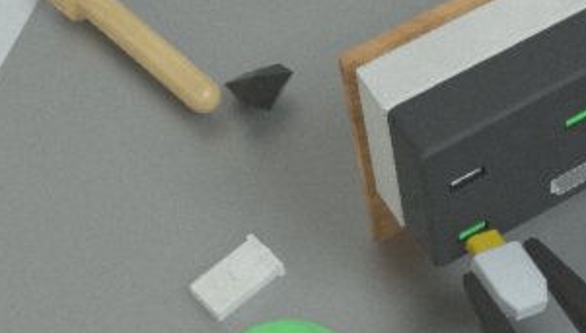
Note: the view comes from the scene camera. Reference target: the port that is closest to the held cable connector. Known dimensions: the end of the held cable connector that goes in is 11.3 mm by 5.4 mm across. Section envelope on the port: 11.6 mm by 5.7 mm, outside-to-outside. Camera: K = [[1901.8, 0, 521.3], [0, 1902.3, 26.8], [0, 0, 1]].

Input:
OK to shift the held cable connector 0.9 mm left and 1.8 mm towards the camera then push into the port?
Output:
Not yet. Twist the held cable connector 18° counterclockwise, as seen from its tail end. Then make that move, and slide it straight in.

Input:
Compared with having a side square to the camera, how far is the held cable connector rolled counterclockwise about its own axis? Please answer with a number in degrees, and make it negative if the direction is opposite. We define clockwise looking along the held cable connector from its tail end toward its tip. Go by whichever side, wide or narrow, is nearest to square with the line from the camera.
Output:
-33

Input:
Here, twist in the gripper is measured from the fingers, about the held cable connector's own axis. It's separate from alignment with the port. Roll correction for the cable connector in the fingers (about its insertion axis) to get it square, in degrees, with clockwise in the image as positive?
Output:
-18°

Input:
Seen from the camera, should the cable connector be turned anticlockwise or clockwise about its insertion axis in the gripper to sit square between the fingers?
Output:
Anticlockwise
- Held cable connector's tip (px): [480, 238]
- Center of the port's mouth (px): [473, 232]
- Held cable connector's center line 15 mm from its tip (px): [506, 274]
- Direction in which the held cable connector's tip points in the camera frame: [-0.52, -0.66, 0.54]
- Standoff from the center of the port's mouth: 2.1 mm
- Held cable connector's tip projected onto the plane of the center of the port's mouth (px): [477, 233]
